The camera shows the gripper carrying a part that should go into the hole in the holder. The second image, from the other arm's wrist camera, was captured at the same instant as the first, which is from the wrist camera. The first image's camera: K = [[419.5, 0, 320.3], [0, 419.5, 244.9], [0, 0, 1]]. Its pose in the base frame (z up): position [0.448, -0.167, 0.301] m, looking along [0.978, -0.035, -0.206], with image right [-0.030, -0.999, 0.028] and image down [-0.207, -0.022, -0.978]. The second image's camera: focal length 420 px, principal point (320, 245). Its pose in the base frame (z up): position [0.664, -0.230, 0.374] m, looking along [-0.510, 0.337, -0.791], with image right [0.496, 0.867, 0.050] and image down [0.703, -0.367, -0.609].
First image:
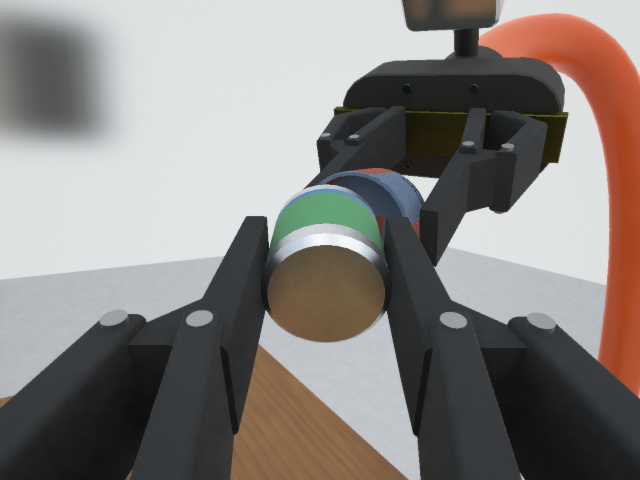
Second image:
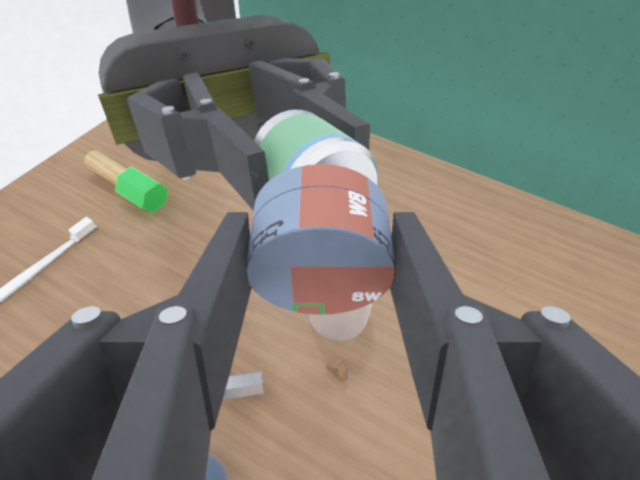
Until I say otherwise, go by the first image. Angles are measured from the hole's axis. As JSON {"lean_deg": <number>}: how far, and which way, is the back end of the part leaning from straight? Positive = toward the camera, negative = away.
{"lean_deg": 19.1}
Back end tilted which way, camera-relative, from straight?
Toward the camera.
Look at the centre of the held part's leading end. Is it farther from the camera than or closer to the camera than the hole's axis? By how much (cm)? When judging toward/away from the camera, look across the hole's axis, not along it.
0.46 cm farther
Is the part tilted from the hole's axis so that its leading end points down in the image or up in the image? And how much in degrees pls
24.8° up
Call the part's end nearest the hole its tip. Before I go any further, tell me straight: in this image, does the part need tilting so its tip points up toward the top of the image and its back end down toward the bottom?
No
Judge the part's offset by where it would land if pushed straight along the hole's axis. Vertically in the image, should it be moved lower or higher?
Lower
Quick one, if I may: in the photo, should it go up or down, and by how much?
Down, 3.4 mm
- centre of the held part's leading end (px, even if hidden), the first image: (326, 230)
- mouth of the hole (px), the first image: (351, 231)
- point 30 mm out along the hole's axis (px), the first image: (308, 249)
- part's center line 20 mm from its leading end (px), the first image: (326, 260)
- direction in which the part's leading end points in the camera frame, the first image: [0.01, -0.47, 0.88]
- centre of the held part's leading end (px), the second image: (338, 194)
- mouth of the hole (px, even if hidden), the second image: (320, 214)
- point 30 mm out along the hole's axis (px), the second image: (320, 153)
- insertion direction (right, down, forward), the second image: [0.00, 0.77, -0.63]
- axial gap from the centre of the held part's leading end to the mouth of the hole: 0.83 cm
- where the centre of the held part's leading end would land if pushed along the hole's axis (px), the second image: (339, 212)
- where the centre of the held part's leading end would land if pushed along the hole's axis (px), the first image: (337, 226)
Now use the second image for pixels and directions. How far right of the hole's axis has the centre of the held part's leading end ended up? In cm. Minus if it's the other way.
0.57
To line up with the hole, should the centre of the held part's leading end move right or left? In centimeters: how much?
0.57 cm left
